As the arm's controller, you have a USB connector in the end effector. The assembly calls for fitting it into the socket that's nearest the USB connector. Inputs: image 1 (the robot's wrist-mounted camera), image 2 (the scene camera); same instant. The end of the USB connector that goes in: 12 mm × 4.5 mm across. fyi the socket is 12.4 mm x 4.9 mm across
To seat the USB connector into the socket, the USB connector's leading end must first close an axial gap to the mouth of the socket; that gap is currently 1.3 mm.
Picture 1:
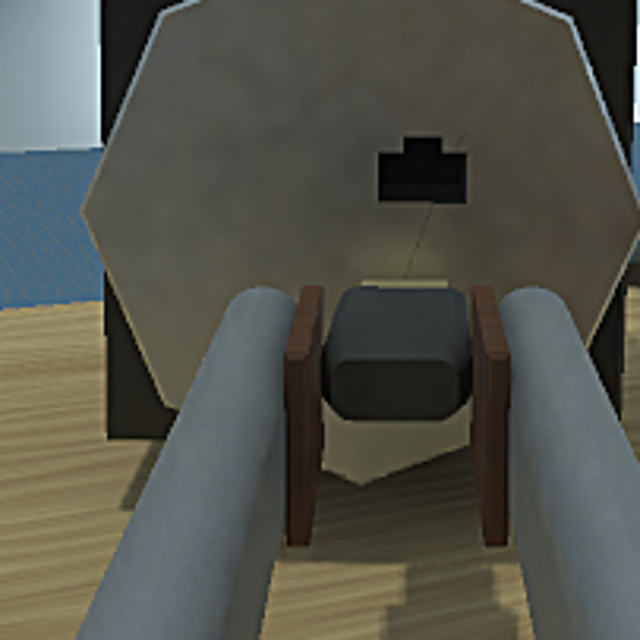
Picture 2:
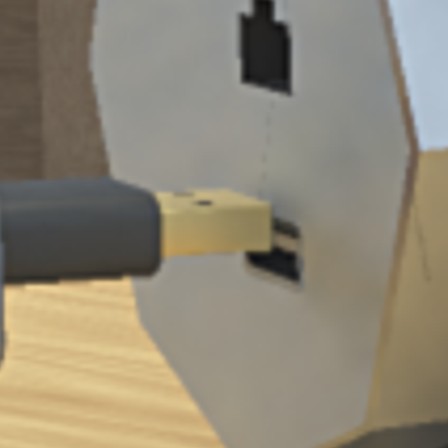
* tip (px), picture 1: (405, 296)
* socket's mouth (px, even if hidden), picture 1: (420, 314)
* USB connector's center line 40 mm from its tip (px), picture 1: (395, 378)
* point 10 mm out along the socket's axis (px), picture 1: (421, 334)
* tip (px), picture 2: (249, 219)
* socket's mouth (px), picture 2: (272, 249)
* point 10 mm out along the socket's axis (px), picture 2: (177, 260)
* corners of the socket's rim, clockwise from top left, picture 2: (245, 215), (298, 234), (300, 284), (246, 264)
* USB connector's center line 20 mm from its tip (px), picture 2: (55, 230)
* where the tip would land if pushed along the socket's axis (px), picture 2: (262, 217)
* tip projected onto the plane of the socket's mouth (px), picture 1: (405, 294)

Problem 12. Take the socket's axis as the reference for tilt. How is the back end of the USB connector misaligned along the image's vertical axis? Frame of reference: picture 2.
Tilted up

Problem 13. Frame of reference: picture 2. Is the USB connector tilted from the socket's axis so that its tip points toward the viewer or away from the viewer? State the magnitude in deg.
toward, 1°

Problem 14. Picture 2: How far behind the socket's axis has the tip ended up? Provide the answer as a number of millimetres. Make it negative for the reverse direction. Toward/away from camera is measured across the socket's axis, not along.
1.5

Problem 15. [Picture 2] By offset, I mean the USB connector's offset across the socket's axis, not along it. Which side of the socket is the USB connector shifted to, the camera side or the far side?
The far side, 1.5 mm.

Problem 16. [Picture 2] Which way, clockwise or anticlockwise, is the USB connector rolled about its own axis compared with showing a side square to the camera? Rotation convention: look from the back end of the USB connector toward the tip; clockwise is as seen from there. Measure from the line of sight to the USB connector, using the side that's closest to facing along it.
clockwise

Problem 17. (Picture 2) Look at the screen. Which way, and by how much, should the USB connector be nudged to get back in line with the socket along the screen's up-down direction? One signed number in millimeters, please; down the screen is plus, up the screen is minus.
+3.2 mm

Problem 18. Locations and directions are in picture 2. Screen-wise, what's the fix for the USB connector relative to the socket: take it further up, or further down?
Take it further down on the screen.

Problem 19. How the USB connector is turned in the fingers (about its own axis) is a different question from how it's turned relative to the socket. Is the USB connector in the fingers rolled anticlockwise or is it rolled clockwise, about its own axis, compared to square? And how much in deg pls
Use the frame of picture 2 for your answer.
0°
